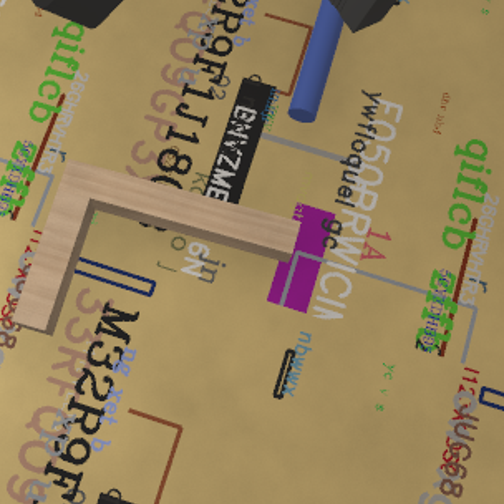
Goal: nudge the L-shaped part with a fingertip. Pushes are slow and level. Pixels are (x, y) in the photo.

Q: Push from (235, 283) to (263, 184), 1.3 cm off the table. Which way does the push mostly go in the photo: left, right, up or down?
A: up

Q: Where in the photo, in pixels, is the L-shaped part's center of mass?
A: (134, 229)

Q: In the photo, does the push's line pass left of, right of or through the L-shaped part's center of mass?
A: Right of it

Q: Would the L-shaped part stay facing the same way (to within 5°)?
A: No.
